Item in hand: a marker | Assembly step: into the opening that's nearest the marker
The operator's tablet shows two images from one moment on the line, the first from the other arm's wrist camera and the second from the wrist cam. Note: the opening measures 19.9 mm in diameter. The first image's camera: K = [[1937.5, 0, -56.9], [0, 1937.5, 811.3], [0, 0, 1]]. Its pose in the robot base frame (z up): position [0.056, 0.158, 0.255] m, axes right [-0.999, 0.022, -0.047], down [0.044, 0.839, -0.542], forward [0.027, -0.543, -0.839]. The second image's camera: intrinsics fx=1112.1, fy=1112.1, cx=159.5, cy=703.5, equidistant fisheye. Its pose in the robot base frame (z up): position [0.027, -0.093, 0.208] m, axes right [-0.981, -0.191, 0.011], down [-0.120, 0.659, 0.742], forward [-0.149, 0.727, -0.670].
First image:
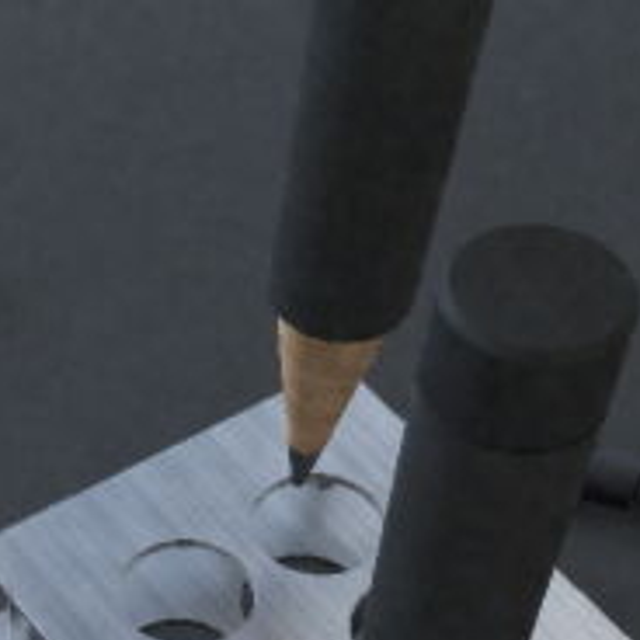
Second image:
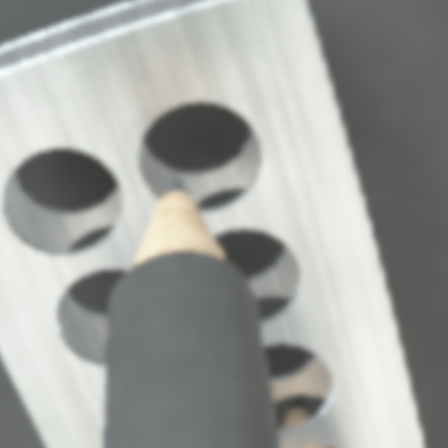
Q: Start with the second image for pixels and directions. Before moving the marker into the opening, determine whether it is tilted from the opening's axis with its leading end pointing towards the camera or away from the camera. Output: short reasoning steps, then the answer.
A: Leading end at (174, 181)
50 mm back along its center line: (186, 362)
If it were straight, that would be at (184, 335)
The difference has a component of 28.7 px away from the camera
At about 7.37 px/mm, that's 28.7 / 7.37 = 3.9 mm
Its rear end leans asin(3.9 / 50) = 4° that way, so its leading end points towards the camera
=> towards
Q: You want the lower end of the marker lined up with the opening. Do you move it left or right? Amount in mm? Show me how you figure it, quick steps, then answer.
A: Leading end at (174, 181), opening at (200, 158)
Gap along the axis ≈ 10.3 mm
Pushed straight in, it lands at (173, 159)
Its miss has a component of 27.2 px left
Scale that way ≈ 6.25 px/mm
Offset = 27.2 / 6.25 = 4.4 mm
=> 4.4 mm right
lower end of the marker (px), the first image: (297, 482)
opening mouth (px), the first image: (318, 523)
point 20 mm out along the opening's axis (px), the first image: (334, 427)
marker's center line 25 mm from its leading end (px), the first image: (323, 363)
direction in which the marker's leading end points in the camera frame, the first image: [0.02, 0.48, 0.88]
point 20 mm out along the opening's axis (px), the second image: (206, 203)
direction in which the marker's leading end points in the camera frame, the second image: [-0.02, -0.79, 0.61]
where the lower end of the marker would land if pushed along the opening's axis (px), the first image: (290, 529)
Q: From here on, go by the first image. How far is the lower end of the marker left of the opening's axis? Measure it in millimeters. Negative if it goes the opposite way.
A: +3.9
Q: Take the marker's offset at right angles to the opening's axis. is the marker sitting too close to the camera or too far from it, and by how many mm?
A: too close to the camera, 2.0 mm
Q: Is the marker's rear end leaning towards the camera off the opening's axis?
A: yes
